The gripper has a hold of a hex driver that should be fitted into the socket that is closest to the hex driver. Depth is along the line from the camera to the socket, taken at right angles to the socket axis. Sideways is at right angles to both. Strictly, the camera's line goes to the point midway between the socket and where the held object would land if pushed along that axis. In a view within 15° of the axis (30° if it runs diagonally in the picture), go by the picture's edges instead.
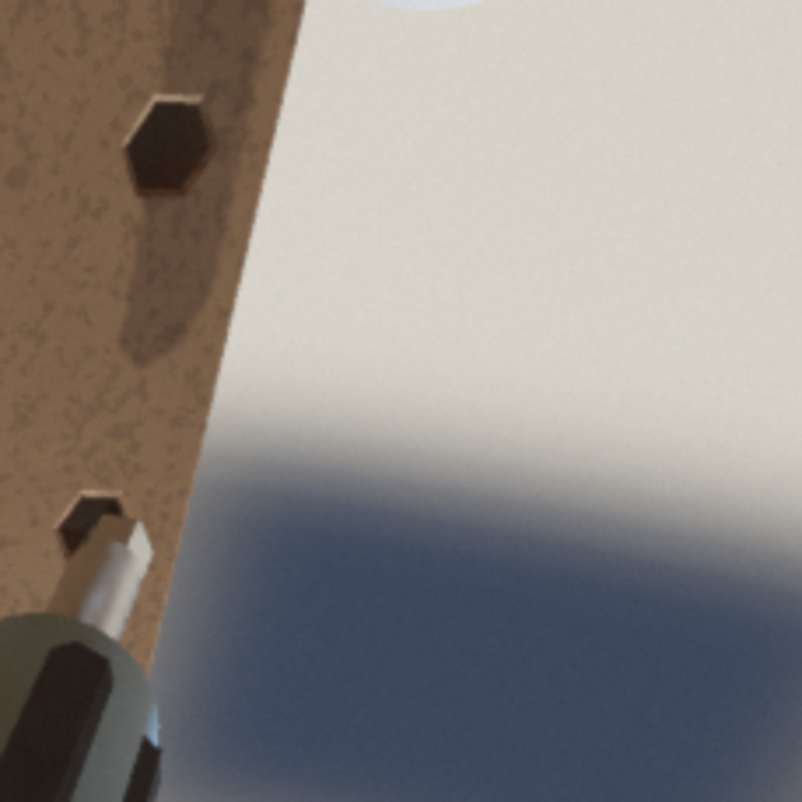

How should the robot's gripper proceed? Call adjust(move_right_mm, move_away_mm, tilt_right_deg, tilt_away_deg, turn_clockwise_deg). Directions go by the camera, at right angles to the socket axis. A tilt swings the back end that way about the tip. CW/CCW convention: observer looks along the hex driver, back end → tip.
adjust(-1.1, 1.7, 16, 13, 2)
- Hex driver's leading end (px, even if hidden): (116, 547)
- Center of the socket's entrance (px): (95, 529)
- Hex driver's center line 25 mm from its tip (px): (80, 629)
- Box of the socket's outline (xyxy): [60, 496, 129, 560]
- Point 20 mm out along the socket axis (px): (130, 596)
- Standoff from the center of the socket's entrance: 10.9 mm
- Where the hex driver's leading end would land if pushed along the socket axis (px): (97, 512)
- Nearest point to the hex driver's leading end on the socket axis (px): (113, 564)
